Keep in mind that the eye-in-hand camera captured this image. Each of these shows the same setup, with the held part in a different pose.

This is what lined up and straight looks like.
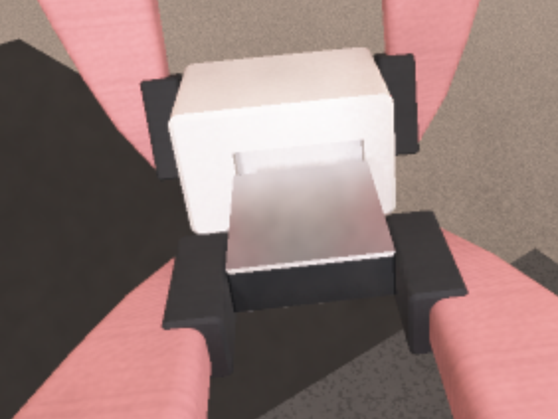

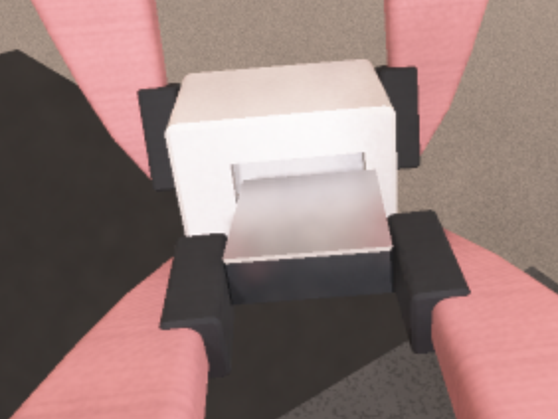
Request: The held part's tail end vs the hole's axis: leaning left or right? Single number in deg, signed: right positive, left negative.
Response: -4
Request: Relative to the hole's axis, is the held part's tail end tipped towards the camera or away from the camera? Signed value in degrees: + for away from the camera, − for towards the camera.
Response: -4
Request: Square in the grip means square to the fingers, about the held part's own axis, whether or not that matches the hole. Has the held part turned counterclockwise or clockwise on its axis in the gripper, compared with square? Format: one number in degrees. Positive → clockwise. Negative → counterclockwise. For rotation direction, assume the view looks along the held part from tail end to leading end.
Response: 0
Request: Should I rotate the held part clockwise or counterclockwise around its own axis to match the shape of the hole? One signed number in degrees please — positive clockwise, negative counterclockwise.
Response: 1
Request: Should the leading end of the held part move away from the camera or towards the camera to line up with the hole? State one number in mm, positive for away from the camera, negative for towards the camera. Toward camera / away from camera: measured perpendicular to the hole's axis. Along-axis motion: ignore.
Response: -1.0
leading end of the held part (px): (311, 193)
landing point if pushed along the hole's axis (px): (310, 183)
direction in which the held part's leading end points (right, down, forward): [-0.02, -0.46, 0.89]

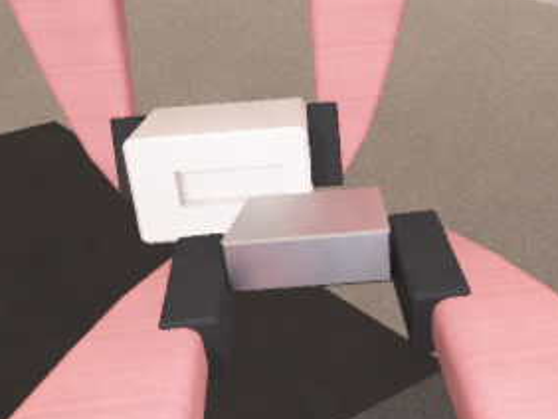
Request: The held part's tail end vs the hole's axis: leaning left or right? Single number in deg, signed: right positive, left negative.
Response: -4
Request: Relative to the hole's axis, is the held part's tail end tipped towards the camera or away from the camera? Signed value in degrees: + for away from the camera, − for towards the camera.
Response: -8
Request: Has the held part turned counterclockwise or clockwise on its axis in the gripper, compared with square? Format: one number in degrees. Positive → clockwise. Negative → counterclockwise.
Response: 1
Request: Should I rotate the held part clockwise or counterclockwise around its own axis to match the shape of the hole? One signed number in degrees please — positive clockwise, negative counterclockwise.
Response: 1
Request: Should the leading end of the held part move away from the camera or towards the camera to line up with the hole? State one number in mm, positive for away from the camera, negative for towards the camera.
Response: 7.7
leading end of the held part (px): (315, 211)
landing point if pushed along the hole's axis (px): (313, 161)
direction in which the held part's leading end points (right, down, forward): [0.02, -0.28, 0.96]

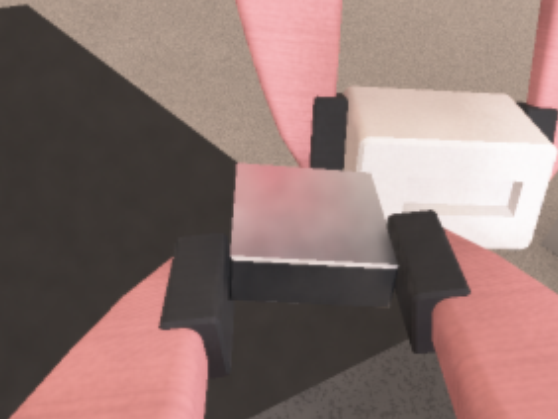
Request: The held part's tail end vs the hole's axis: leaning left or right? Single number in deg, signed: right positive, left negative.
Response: 0
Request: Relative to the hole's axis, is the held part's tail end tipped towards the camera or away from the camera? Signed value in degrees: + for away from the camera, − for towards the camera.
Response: 0
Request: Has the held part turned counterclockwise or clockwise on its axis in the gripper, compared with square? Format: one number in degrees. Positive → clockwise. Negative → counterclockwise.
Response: 11
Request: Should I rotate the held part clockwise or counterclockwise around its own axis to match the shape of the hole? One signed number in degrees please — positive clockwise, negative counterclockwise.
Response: -2
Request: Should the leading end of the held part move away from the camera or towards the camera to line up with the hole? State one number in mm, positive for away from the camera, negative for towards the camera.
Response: 19.1
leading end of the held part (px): (302, 186)
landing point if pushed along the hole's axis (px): (299, 155)
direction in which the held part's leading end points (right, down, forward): [-0.09, -0.54, 0.84]

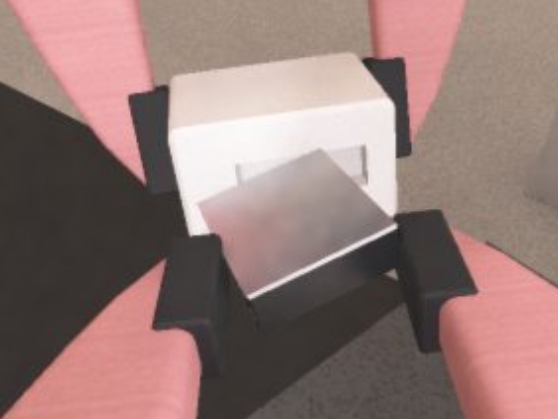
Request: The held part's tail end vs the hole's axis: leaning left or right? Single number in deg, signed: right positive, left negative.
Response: 12
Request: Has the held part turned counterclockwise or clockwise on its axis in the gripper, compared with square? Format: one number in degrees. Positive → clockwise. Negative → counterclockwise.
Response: -11
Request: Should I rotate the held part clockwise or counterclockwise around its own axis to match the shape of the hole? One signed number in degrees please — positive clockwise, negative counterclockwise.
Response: 11
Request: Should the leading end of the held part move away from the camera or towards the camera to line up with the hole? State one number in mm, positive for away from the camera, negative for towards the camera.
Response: 1.8
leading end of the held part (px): (265, 191)
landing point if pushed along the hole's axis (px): (262, 177)
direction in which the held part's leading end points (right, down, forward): [-0.39, -0.48, 0.78]

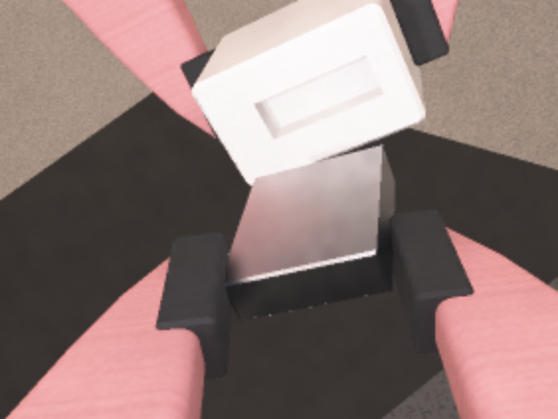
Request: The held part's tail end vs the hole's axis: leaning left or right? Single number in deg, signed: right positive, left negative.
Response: -1
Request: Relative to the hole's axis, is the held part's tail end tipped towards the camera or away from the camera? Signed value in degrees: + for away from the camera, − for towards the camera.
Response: 2
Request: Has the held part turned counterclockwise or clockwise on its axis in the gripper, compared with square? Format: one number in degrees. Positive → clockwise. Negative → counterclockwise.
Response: -15
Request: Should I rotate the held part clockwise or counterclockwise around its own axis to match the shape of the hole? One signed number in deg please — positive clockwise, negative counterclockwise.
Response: -6
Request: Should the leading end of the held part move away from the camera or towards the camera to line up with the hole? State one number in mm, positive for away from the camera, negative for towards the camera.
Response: -5.3
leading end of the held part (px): (324, 178)
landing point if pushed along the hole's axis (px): (331, 129)
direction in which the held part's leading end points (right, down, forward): [0.09, -0.60, 0.79]

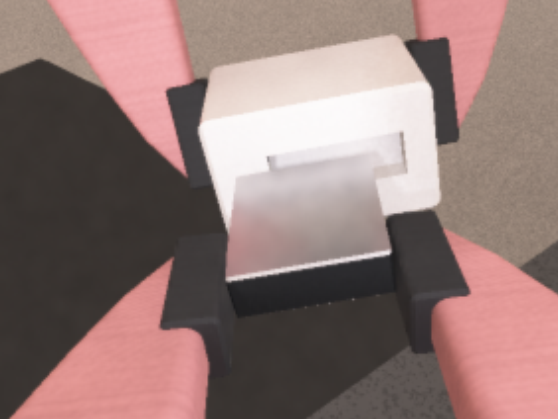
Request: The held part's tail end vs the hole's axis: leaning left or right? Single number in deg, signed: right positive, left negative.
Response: -2
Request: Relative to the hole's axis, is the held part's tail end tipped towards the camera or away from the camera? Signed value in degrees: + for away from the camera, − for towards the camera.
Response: 2
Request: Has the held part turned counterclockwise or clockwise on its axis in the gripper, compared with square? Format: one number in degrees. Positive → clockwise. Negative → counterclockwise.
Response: -5
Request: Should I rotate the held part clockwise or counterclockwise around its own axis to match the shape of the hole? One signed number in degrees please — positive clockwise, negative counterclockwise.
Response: 1
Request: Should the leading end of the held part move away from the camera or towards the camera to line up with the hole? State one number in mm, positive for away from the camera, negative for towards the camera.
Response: -1.1
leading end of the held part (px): (306, 182)
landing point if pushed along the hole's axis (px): (305, 176)
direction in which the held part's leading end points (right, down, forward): [-0.06, -0.57, 0.82]

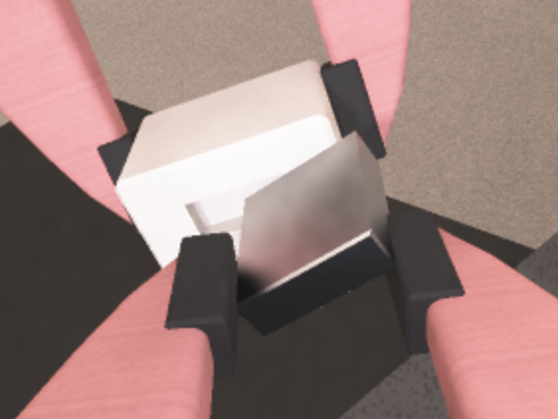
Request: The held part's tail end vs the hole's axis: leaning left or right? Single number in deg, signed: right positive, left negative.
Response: -2
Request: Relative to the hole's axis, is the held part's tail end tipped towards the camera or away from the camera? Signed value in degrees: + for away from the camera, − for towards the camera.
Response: 2
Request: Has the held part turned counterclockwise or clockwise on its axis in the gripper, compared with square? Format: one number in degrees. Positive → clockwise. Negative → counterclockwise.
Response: -30
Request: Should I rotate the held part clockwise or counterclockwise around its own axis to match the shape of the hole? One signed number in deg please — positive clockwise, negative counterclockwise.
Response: 16
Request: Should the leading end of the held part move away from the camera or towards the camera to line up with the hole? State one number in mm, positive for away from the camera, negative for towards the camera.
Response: 5.7
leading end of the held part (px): (310, 179)
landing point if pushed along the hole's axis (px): (310, 172)
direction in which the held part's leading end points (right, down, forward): [-0.04, -0.59, 0.80]
